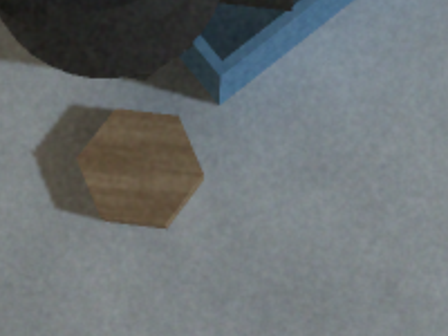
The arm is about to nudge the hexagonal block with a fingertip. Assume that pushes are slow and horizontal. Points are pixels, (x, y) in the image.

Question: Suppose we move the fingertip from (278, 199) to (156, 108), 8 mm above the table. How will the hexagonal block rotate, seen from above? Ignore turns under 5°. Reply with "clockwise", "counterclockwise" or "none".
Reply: counterclockwise
